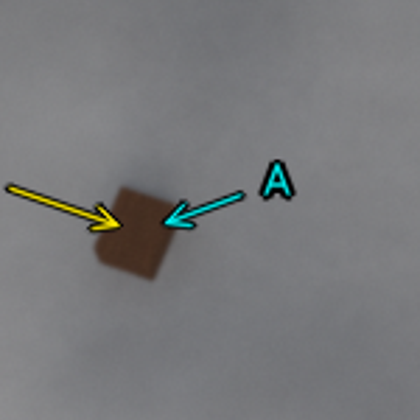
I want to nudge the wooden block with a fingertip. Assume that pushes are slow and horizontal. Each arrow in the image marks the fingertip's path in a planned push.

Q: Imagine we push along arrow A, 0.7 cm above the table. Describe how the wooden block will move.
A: It slides, and turns counterclockwise by about 15° (seen from above).
